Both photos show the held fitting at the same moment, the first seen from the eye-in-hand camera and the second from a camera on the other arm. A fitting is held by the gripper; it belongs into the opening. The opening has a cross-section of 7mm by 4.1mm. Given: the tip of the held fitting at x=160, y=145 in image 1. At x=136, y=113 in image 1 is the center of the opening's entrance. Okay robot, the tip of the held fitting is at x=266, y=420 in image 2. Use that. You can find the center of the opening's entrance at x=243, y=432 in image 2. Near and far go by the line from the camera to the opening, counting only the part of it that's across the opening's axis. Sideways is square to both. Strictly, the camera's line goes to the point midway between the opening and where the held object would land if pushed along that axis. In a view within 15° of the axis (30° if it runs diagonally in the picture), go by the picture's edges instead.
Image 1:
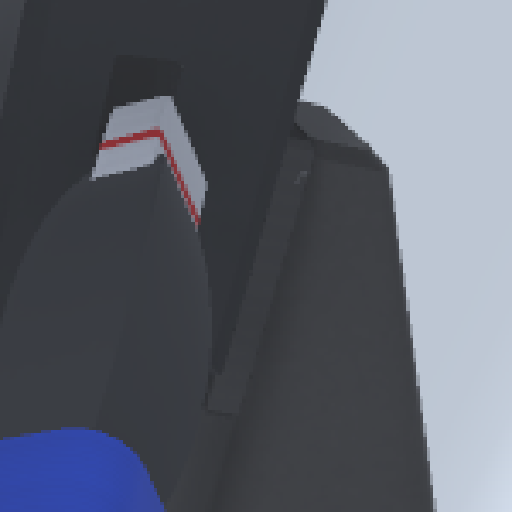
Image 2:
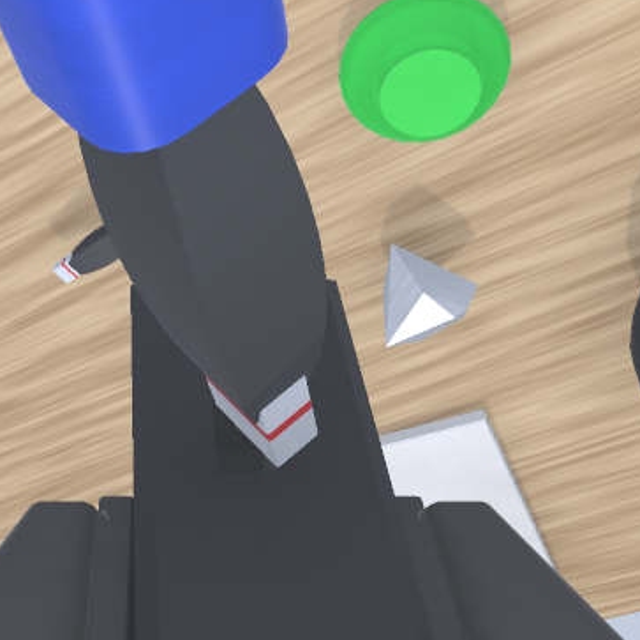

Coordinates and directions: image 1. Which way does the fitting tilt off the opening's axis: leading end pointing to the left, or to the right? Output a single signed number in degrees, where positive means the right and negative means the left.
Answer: 19
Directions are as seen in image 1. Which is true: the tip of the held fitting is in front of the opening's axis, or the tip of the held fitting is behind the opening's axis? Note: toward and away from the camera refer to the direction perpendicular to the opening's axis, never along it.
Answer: Behind
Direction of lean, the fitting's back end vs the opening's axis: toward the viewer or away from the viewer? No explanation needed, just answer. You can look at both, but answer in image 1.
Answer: Away
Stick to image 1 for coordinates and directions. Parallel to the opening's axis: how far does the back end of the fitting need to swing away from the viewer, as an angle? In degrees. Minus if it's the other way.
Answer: -3
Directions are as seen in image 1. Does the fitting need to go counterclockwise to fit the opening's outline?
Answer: No
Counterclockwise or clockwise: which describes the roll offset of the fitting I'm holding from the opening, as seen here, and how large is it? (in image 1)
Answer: Counterclockwise, 33°.
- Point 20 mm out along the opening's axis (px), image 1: x=194, y=256
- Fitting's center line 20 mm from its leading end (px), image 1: x=105, y=352
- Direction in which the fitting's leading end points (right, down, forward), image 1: [0.29, -0.56, 0.77]
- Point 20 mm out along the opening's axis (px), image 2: x=263, y=193
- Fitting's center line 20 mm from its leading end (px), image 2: x=209, y=236
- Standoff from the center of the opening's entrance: 2.3 mm
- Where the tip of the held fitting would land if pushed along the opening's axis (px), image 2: x=264, y=442
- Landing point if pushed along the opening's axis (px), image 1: x=154, y=131
